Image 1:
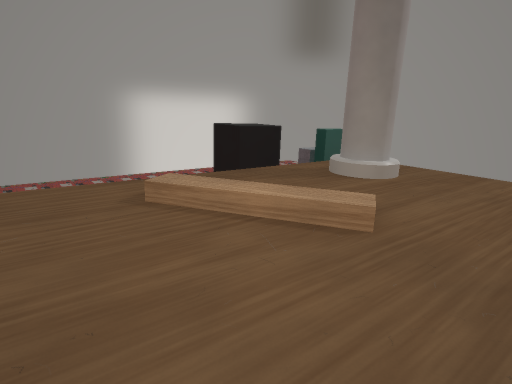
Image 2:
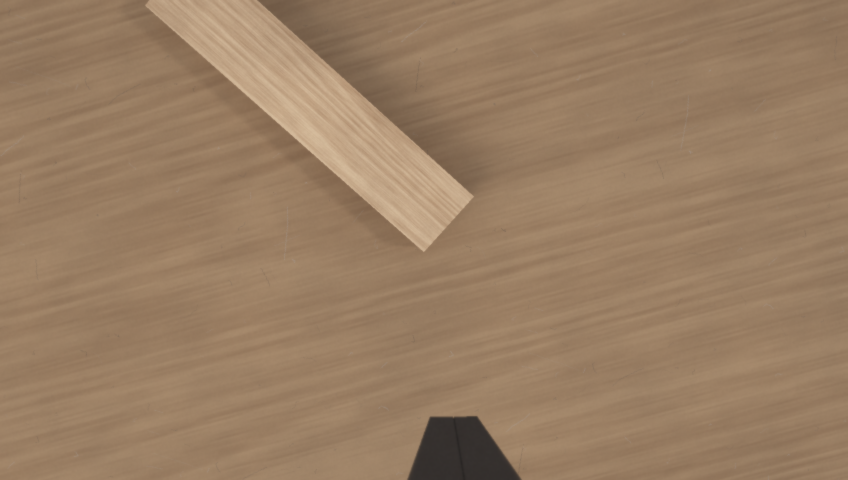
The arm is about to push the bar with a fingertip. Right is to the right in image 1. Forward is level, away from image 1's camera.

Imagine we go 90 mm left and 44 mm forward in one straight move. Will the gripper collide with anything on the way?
No
